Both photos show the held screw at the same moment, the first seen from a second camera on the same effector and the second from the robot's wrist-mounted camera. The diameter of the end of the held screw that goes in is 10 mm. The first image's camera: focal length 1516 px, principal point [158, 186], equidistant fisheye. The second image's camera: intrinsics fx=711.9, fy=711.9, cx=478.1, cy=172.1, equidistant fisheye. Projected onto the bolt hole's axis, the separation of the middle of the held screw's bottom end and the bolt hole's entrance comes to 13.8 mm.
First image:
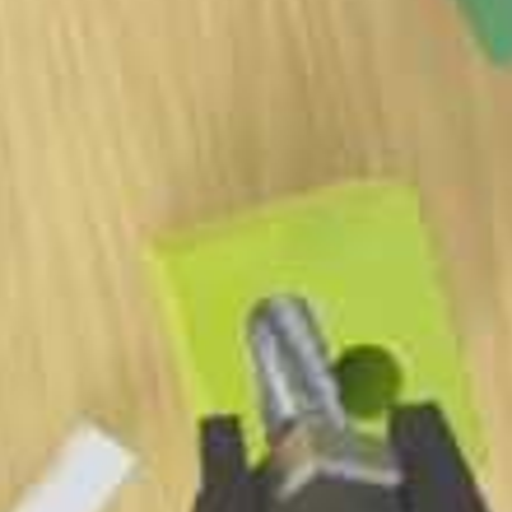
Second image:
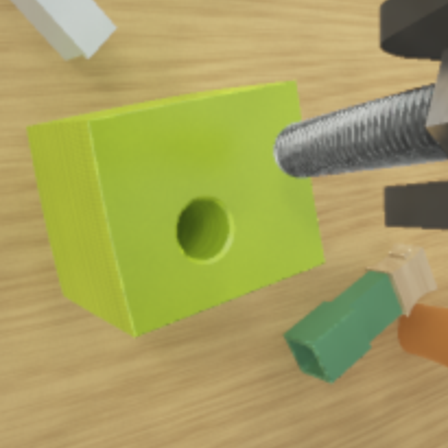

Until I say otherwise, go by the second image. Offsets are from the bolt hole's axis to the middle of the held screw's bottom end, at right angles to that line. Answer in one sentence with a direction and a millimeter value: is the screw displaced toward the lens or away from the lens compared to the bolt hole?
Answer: It is displaced 9.6 mm away from the lens.

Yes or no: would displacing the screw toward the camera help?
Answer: Yes

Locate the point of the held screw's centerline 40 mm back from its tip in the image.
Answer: [422, 125]

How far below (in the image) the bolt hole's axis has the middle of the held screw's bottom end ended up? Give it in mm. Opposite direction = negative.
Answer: -15.8

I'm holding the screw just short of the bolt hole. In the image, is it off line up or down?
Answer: up

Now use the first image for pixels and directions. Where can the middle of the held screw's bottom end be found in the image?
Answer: [280, 325]

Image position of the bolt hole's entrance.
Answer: [368, 381]

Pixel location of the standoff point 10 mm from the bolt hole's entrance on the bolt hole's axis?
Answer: [383, 391]

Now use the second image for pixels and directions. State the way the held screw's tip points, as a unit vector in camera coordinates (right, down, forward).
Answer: [-0.62, 0.06, 0.79]

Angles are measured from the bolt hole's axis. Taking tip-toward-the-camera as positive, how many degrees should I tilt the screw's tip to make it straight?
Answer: 13 degrees

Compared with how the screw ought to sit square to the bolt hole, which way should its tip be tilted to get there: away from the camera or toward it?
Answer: Toward it

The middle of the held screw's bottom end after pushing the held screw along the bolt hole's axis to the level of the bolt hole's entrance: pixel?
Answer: [255, 150]

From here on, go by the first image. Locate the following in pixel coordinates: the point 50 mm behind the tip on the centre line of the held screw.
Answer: [320, 480]

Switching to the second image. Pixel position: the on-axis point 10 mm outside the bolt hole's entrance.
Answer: [232, 235]

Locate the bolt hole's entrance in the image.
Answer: [205, 230]

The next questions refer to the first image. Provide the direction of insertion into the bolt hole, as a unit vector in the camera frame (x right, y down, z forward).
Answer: [-0.08, -0.02, 1.00]

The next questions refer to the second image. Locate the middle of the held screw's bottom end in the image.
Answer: [297, 151]

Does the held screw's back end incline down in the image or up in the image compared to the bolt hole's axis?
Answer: Up

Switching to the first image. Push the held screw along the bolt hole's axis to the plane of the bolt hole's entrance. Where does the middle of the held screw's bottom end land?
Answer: [264, 314]

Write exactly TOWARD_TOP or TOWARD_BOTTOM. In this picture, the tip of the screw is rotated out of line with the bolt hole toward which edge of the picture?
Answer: TOWARD_TOP

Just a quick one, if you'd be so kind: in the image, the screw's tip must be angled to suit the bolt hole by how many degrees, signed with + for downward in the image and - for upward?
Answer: +13°
